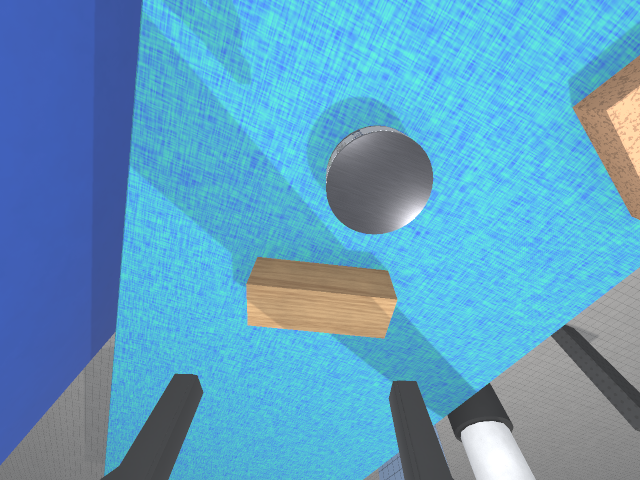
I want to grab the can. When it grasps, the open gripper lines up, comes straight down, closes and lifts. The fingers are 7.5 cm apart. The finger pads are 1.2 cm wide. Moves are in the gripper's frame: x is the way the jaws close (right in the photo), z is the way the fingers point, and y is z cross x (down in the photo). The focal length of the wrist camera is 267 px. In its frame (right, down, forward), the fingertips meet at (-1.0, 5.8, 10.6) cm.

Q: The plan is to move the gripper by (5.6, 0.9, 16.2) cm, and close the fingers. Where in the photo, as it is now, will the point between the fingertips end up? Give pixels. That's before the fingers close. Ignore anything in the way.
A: (373, 225)

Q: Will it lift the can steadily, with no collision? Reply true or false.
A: false
